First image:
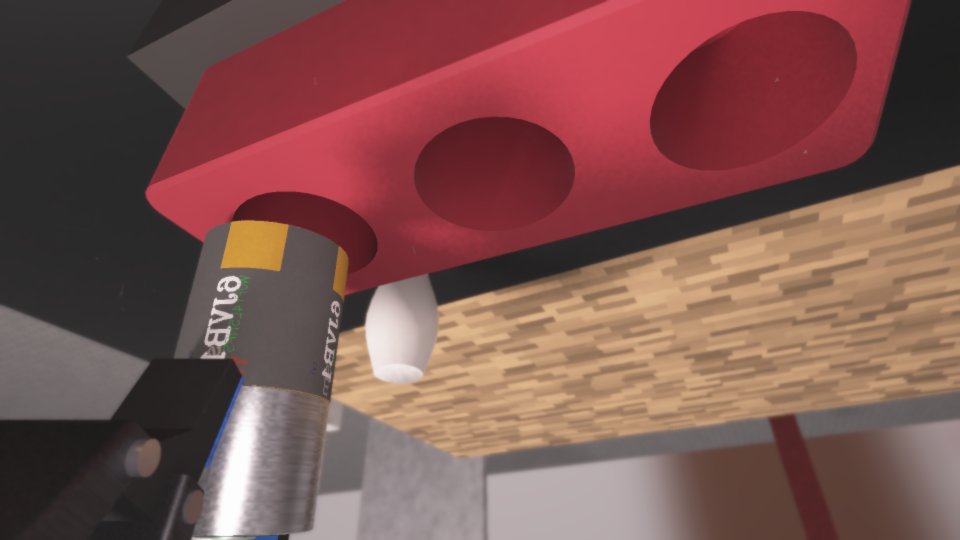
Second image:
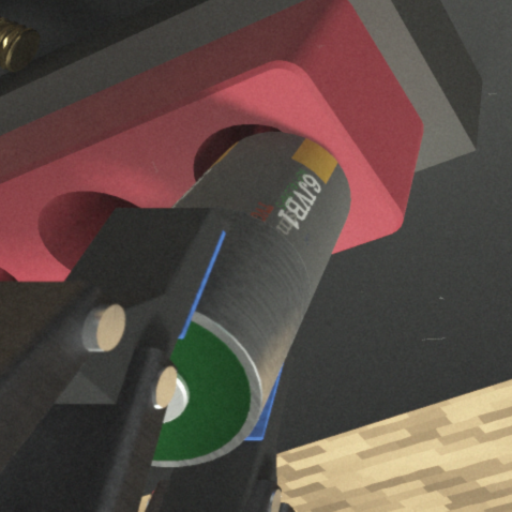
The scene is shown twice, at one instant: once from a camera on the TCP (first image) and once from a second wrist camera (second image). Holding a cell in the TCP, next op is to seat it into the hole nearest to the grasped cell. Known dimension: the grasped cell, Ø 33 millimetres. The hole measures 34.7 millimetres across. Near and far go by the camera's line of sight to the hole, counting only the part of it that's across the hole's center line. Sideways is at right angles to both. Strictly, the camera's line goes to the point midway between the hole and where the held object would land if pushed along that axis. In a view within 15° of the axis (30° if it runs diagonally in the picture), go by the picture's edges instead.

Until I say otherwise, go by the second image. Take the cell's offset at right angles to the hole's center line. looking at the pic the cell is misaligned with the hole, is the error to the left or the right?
to the right

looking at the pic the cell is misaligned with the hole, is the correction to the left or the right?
to the left

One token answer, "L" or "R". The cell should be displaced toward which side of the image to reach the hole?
L

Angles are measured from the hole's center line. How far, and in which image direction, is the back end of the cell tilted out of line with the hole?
4° to the left

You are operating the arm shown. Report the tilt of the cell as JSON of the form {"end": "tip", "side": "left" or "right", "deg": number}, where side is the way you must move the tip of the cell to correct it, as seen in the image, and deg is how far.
{"end": "tip", "side": "left", "deg": 4}

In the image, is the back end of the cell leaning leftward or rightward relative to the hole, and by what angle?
Leftward, 4°

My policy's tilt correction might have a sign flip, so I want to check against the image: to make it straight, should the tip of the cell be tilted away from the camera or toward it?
The tip should be tilted toward the camera.

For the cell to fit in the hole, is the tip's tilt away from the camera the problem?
Yes
